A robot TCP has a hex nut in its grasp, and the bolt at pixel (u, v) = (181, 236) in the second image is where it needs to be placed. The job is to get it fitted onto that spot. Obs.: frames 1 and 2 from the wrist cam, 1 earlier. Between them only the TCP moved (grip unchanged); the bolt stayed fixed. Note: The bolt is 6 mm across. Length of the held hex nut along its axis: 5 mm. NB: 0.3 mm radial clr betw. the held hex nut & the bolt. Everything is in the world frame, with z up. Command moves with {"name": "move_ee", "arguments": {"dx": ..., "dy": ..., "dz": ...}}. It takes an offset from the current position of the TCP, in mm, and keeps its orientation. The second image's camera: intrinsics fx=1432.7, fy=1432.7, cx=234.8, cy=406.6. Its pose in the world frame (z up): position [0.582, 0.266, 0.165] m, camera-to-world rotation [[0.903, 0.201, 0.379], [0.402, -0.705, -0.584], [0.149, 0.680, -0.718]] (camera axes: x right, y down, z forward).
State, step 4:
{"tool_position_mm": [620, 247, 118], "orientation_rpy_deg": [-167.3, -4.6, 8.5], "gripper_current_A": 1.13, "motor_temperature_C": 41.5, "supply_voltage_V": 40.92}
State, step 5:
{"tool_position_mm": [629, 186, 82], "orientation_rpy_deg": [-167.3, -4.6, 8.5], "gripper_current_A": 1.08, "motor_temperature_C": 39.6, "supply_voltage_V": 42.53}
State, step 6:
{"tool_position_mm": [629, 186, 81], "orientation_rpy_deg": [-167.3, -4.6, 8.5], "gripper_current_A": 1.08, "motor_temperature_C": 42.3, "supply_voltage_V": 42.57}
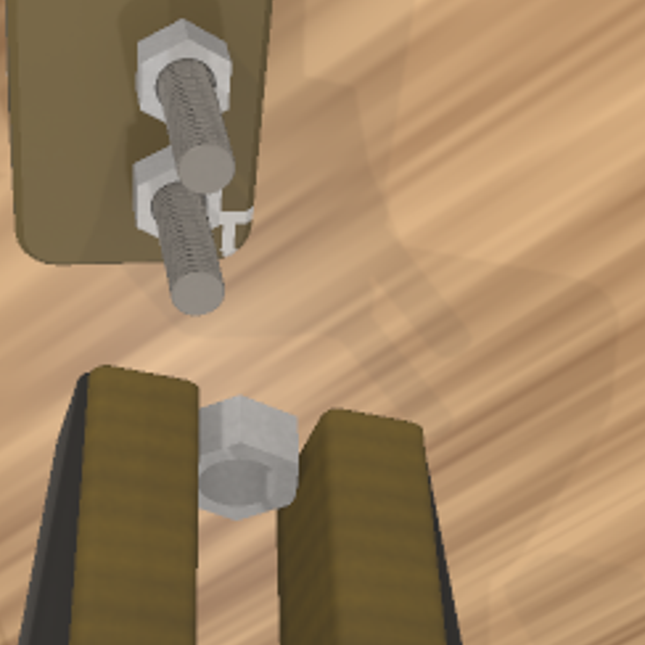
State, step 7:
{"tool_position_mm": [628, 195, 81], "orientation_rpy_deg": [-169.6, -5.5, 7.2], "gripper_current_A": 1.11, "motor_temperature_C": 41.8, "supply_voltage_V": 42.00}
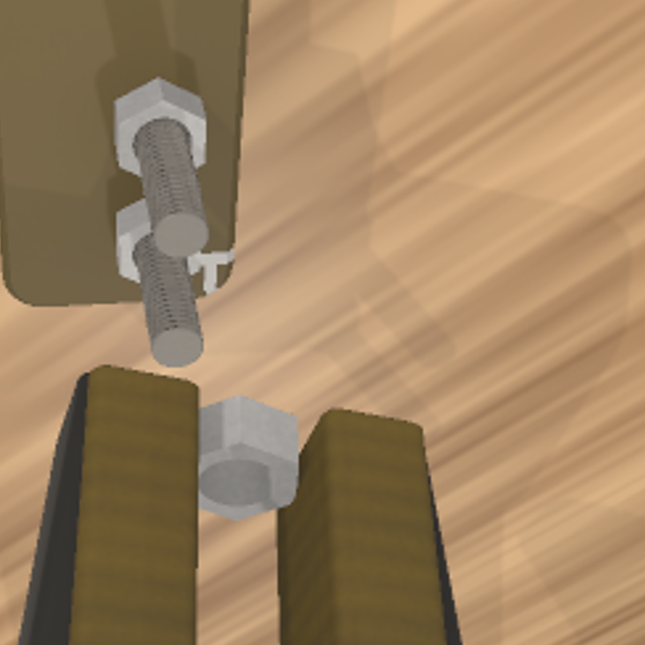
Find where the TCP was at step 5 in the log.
[629, 186, 82]
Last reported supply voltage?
42.00 V
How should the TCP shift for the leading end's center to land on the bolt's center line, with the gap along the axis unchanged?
{"name": "move_ee", "arguments": {"dx": 1, "dy": -4, "dz": 0}}
